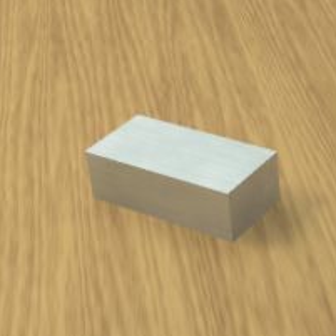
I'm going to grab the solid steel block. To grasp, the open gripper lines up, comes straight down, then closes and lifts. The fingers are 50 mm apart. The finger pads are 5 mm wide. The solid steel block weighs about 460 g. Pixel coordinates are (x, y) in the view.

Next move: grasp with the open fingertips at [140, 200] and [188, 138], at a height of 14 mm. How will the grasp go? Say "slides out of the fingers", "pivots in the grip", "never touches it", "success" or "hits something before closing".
success
